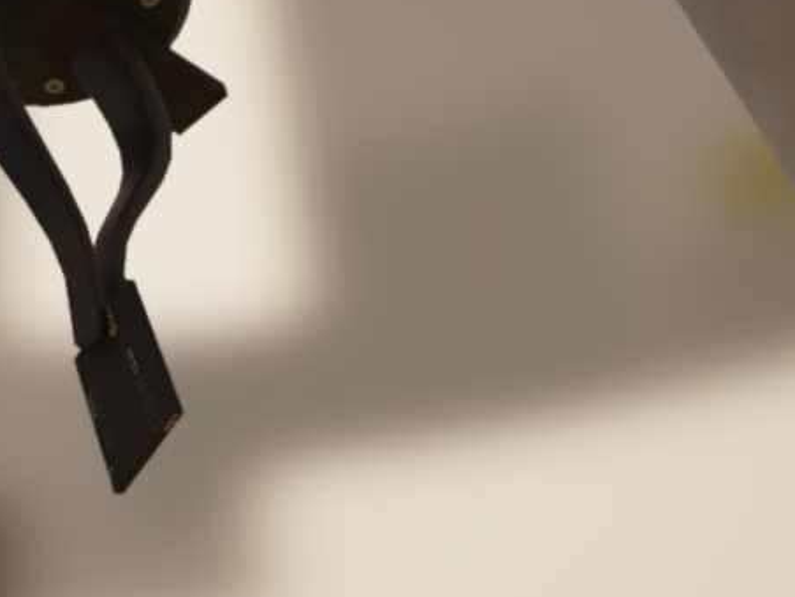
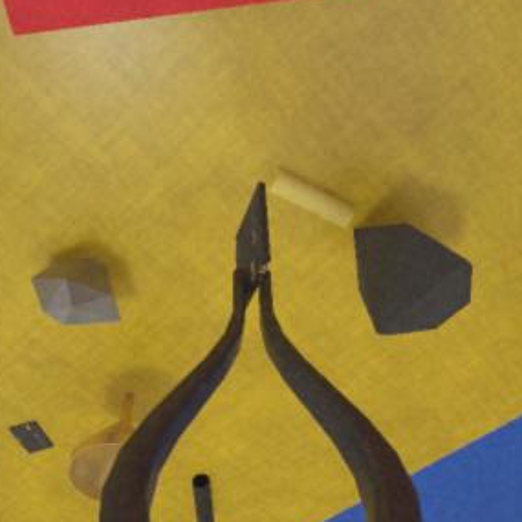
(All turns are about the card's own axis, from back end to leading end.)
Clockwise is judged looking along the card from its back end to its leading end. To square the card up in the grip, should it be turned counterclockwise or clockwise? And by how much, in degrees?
Counterclockwise, 15°
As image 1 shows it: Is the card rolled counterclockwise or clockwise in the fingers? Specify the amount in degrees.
Counterclockwise, 15°
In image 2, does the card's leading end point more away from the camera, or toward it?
Away
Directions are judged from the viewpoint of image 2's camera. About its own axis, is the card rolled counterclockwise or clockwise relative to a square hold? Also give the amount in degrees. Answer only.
Clockwise, 15°
